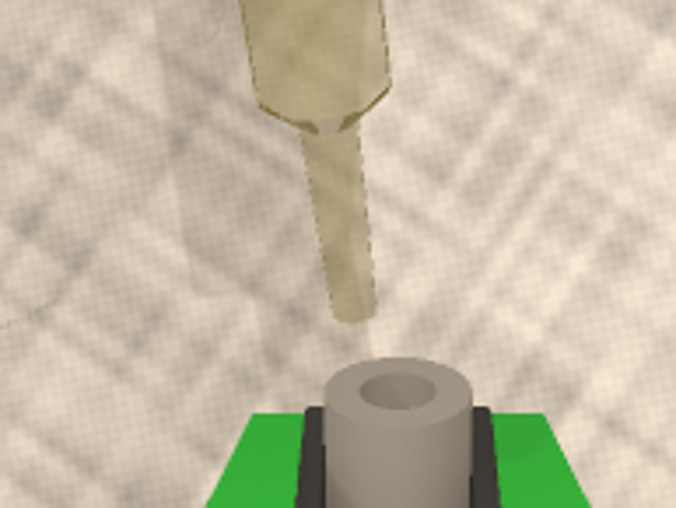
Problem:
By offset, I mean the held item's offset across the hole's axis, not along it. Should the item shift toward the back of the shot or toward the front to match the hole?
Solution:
Toward the front
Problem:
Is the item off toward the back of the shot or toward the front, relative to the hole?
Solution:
Toward the back
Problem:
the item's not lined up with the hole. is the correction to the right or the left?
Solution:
to the right
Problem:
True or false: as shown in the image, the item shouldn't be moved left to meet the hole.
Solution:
True
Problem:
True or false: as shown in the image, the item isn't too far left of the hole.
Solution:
False
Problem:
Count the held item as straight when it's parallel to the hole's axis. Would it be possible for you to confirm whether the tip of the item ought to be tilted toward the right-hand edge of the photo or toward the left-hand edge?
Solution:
It ought to be tilted toward the left-hand edge.
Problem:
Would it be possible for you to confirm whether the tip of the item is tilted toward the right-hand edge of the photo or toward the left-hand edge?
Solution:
It is tilted toward the right-hand edge.
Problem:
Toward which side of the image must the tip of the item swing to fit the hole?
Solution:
Left
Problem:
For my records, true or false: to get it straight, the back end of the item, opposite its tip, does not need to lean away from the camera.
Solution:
False
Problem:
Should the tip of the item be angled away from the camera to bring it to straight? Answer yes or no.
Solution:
no
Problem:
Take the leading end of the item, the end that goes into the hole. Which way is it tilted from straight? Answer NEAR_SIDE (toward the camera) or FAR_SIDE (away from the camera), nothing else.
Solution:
FAR_SIDE
